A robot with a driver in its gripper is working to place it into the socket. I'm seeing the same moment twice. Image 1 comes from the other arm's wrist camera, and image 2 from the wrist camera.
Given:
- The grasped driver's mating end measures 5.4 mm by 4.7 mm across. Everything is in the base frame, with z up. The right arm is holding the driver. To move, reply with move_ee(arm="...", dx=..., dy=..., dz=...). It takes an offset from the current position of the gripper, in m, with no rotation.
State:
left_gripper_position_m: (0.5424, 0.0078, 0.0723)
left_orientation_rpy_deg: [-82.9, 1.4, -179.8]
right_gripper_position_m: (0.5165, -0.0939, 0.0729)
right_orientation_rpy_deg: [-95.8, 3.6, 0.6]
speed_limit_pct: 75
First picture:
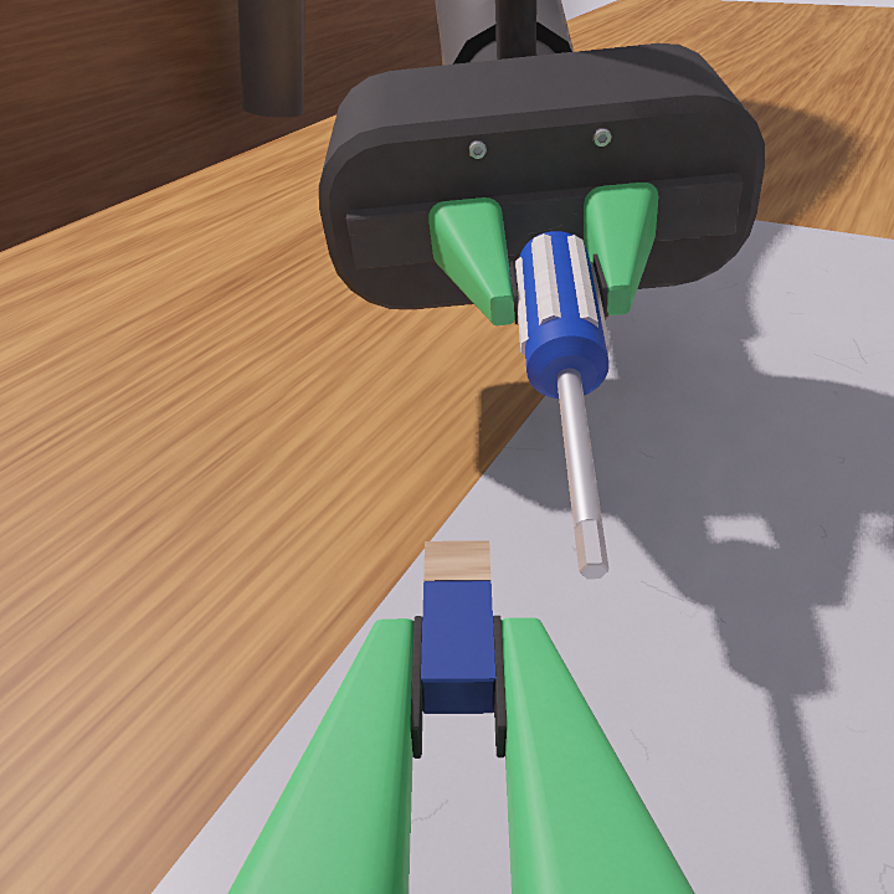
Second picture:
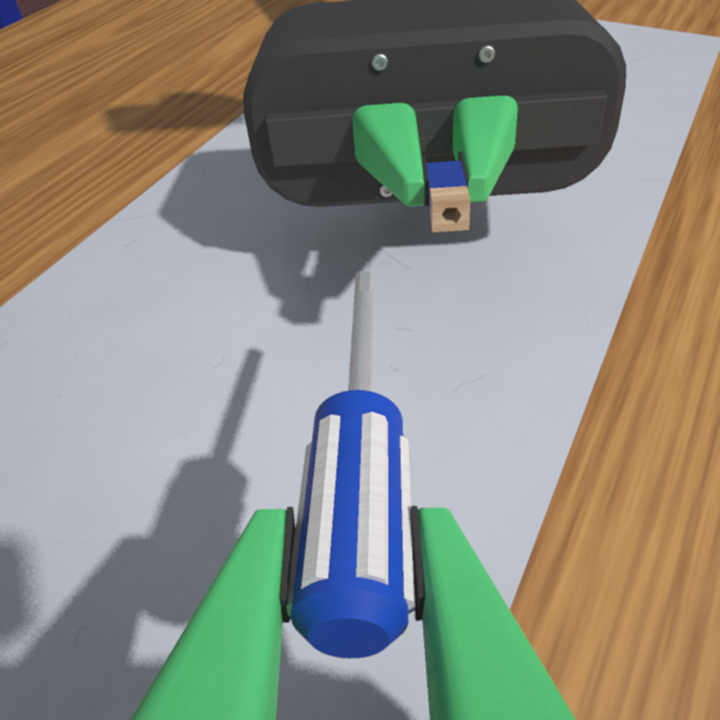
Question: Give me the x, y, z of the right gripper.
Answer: (0.5165, -0.0939, 0.0729)
